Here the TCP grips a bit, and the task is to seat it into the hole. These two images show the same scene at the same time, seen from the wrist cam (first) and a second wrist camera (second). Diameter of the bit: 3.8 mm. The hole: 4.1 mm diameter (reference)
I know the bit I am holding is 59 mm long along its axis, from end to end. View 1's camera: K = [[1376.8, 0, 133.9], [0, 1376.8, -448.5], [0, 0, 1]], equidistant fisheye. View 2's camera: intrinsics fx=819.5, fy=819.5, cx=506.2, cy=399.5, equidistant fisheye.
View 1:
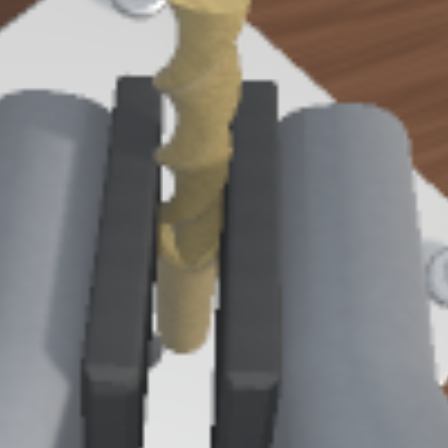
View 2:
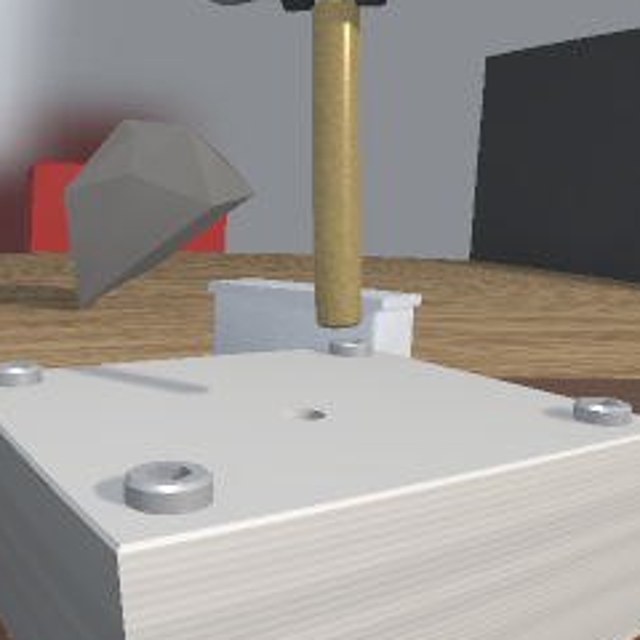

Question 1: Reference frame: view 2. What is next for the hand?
Swing the bit's top 5° right, pivoting on its leading end. Shift the bit 3 mm left and 1 mm away from the camera. Then push it straight in.
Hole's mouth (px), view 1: (136, 349)
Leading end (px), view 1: (183, 331)
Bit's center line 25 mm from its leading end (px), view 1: (188, 242)
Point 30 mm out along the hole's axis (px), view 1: (168, 238)
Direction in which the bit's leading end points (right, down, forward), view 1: [0.02, 0.71, 0.71]
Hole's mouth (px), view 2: (301, 414)
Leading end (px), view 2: (339, 325)
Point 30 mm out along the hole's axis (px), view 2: (323, 53)
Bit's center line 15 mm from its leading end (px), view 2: (335, 141)
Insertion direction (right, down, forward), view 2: [-0.08, 0.98, 0.20]
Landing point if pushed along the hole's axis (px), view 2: (335, 417)
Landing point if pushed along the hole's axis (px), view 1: (174, 353)
